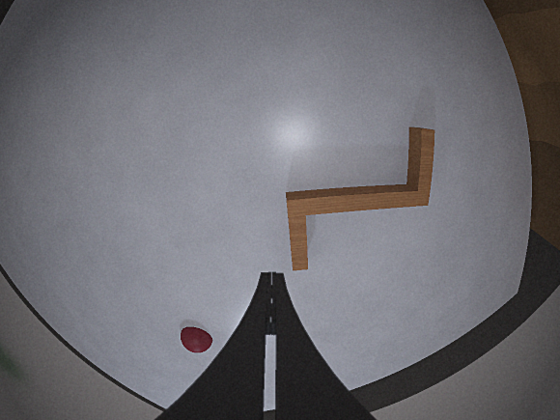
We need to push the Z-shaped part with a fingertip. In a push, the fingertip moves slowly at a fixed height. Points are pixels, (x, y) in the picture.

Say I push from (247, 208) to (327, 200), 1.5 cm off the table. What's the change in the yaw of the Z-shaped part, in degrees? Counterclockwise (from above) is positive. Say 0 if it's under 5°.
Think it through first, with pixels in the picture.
In the picture, it goes mostly right.
The center of mass is at (361, 198).
The push's line passes through the center of mass.
Pushing right, through the center of mass, slides it with almost no turn.
Answer: 0
